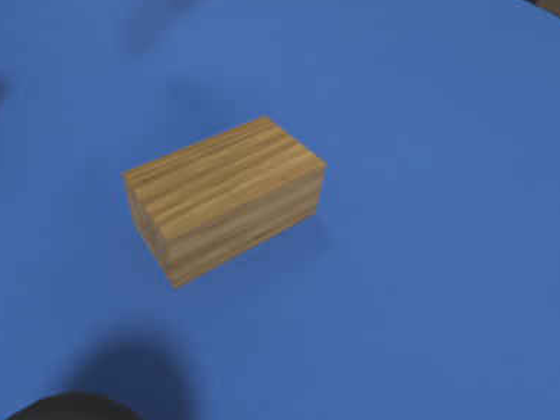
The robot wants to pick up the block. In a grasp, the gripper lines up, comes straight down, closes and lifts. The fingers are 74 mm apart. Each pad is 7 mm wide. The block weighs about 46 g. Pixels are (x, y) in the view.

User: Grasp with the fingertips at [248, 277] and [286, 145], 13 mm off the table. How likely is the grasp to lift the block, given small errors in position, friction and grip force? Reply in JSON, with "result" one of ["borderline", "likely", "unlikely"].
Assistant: {"result": "unlikely"}
